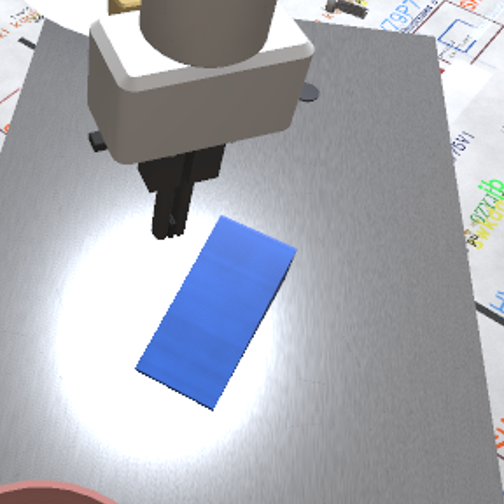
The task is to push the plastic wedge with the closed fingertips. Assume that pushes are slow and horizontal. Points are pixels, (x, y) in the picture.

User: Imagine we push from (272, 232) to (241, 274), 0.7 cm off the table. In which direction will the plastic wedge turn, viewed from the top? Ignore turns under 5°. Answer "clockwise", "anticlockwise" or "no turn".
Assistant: no turn
